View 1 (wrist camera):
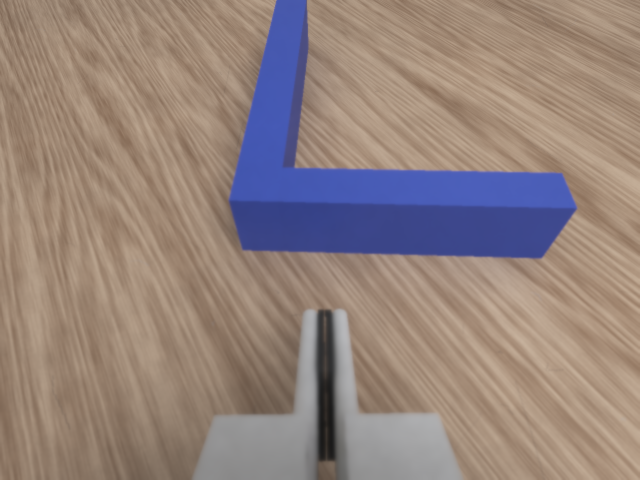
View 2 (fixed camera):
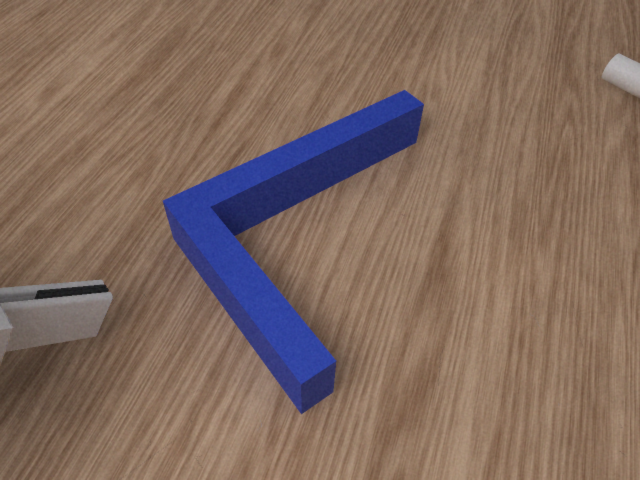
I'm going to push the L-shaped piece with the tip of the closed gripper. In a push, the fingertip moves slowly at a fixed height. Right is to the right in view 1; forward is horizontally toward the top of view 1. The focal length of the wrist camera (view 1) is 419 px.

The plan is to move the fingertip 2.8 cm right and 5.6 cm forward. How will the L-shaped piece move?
It slides, and turns counterclockwise by about 10° (seen from above).
